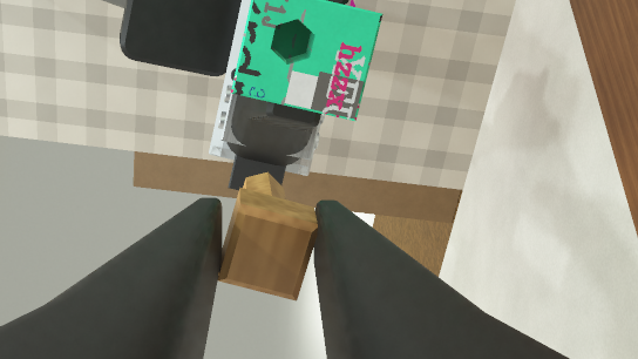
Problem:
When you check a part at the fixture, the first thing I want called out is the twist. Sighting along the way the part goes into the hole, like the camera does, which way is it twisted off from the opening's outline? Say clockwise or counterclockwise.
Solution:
clockwise
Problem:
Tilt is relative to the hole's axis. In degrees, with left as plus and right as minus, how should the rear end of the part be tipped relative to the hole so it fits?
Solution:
+2.0°
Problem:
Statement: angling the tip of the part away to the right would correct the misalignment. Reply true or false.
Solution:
true
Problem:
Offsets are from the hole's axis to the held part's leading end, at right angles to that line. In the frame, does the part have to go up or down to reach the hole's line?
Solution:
It has to go up in the frame.
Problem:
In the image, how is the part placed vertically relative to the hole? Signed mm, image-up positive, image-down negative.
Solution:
-26.1 mm
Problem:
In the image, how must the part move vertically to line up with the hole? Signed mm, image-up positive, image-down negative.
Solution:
+26.1 mm
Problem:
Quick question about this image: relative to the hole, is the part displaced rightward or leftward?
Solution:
It's displaced leftward.
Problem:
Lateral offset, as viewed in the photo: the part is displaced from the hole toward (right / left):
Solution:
Left
